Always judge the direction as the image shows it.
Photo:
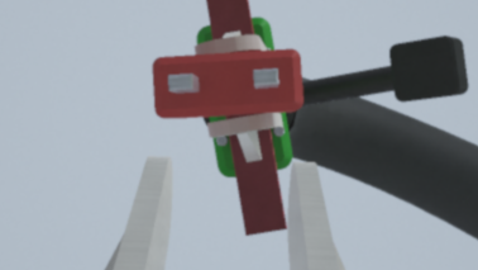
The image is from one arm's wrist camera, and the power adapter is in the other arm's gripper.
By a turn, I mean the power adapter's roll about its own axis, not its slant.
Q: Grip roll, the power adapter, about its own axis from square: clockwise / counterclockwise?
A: Clockwise
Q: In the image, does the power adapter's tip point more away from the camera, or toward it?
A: Toward
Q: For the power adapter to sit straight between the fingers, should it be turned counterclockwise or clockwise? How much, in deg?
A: Counterclockwise, 6°
